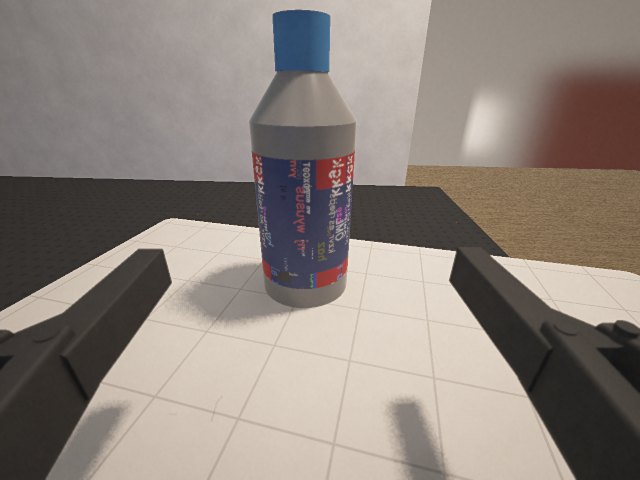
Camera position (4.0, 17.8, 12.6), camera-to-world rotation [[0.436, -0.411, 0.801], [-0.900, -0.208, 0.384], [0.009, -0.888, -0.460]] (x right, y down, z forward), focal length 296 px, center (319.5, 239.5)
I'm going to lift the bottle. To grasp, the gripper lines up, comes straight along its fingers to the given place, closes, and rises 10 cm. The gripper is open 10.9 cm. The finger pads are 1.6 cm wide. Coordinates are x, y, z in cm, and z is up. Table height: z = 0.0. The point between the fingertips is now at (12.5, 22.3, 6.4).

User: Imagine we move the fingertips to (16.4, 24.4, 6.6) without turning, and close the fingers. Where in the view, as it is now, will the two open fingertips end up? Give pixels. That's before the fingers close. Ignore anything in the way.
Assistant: (201, 216) and (413, 216)

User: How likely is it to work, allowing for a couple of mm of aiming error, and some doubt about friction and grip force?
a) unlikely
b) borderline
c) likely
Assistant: a
